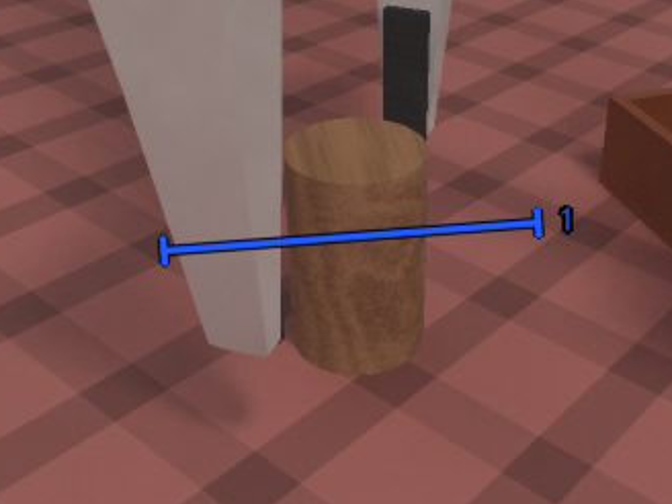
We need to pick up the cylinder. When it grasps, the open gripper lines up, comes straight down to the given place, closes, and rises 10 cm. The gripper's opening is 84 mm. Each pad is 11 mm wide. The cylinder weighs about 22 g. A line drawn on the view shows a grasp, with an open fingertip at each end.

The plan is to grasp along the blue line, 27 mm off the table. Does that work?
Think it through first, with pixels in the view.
Open fingertips: (163, 250) and (538, 222)
Way in: clear.
The fingers overlap it by 22 mm from their tips.
Width at the pads: 30 mm
Once gripped, the pads press on it head-on.
Weight: about 22 g
Center of mass: (357, 245), 0 mm horizontally from the middle of where it's gripped
The pads can hold that.
Answer: Yes
